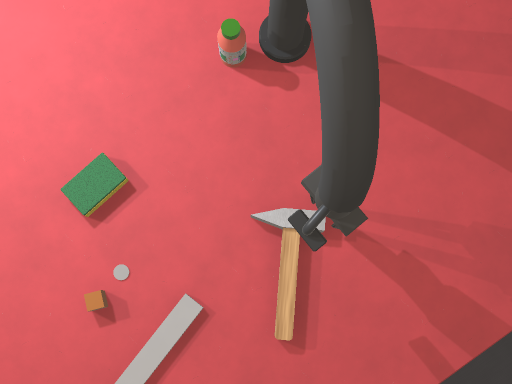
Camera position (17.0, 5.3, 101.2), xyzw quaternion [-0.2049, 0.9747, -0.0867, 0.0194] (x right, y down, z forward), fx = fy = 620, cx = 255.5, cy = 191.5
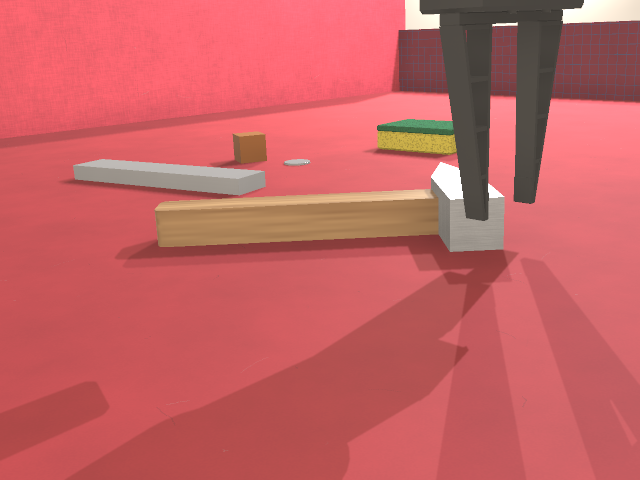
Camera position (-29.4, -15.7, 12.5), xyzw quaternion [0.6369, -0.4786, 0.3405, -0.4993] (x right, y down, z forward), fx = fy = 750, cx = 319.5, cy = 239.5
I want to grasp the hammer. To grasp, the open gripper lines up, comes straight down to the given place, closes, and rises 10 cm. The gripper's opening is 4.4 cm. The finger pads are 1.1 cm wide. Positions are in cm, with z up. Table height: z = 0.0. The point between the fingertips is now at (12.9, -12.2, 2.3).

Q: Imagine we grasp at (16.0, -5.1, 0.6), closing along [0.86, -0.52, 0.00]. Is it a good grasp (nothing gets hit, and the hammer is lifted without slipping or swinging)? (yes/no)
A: no
